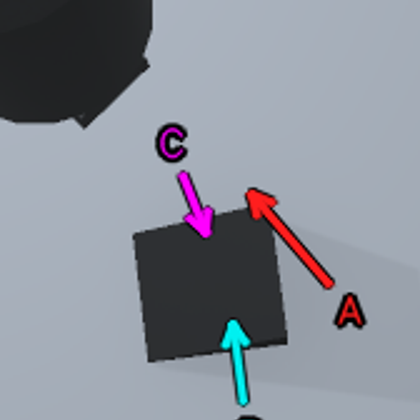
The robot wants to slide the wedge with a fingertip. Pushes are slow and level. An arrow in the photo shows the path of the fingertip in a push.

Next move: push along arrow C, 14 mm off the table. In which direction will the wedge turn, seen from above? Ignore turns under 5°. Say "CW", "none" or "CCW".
none
